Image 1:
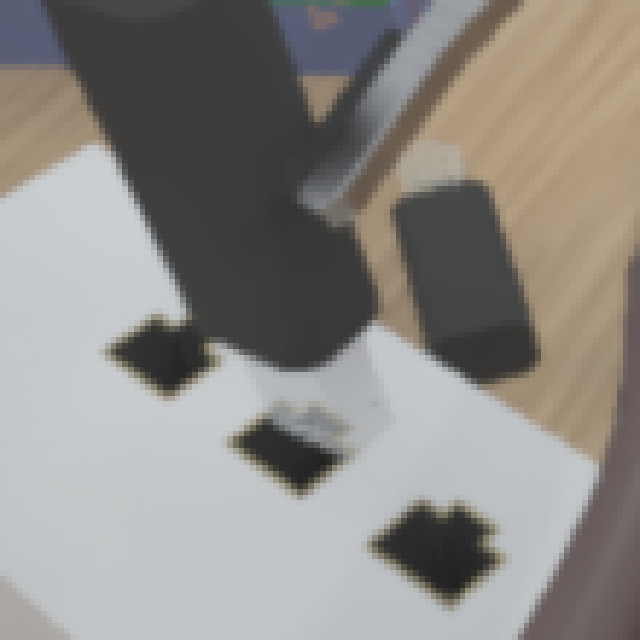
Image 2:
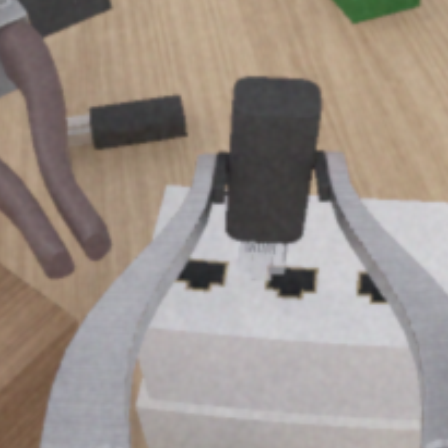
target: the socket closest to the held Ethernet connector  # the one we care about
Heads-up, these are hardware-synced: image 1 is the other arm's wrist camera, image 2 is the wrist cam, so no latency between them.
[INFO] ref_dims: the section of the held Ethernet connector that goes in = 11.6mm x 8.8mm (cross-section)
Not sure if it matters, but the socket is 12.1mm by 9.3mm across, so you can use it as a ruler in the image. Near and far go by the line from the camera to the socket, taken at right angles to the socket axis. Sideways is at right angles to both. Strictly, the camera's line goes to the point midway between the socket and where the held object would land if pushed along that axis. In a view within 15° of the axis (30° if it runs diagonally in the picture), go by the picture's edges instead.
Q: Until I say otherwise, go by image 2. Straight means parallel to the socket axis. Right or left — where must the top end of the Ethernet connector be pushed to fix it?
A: It must be pushed to the left.

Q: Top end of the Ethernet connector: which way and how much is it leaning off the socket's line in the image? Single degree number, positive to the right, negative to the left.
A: 5°

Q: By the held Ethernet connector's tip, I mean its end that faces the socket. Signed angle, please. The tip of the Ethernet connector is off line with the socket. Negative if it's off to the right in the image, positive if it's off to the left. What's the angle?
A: 5°

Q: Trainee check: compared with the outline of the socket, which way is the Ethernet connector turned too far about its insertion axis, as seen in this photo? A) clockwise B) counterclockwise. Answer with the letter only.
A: B

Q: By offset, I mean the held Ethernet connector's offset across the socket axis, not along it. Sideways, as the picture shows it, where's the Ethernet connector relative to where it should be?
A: Too far left

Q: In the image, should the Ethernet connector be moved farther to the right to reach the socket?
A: Yes
